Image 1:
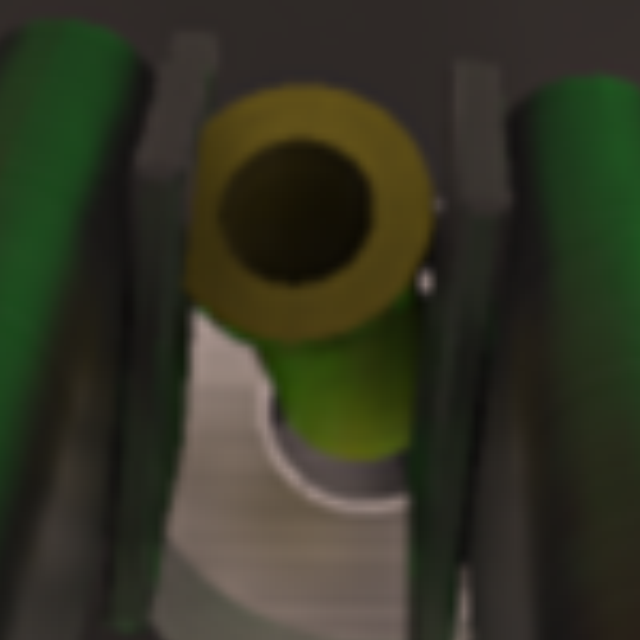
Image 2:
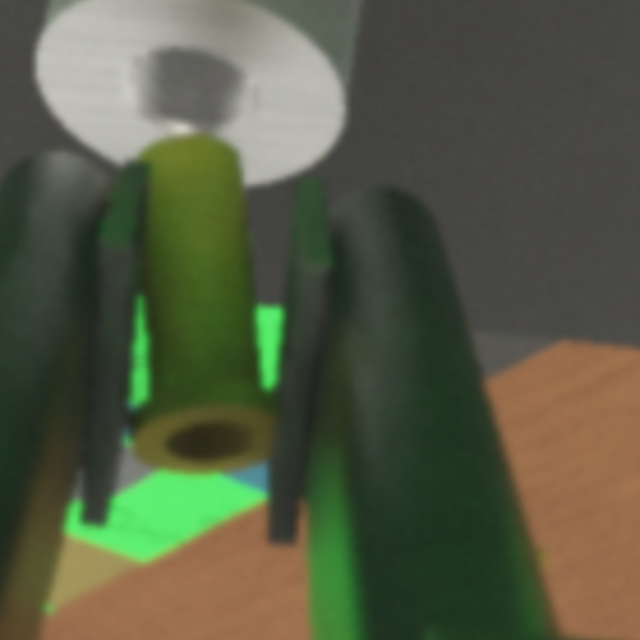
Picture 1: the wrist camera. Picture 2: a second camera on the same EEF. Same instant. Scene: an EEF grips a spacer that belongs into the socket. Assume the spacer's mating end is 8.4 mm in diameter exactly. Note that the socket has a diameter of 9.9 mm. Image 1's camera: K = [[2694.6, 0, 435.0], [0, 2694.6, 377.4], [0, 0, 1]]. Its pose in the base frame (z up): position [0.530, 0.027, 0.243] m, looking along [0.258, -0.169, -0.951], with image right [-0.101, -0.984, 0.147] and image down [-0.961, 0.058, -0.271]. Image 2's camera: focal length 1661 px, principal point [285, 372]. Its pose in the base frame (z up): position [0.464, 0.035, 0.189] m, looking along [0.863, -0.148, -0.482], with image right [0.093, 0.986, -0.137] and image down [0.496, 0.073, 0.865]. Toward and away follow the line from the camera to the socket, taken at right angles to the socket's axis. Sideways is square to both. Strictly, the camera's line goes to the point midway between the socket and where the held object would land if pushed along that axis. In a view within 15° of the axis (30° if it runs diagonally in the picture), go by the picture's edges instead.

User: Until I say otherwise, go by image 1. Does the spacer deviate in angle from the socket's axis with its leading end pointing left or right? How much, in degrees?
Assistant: right, 12.9°
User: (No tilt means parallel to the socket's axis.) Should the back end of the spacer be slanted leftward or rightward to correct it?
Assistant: It should be slanted rightward.
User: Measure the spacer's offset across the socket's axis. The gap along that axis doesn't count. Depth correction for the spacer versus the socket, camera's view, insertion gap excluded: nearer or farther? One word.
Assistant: farther
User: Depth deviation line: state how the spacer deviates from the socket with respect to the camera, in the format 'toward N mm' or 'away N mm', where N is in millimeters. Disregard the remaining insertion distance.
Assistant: toward 0.9 mm
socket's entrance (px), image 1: [364, 409]
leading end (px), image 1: [360, 380]
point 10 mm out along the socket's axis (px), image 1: [389, 355]
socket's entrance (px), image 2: [189, 93]
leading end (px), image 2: [187, 165]
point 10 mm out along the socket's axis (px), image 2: [168, 196]
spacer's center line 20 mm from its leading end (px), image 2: [207, 397]
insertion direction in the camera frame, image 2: [0.14, -0.87, 0.48]
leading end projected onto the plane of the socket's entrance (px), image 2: [203, 91]
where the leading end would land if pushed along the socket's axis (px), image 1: [343, 417]
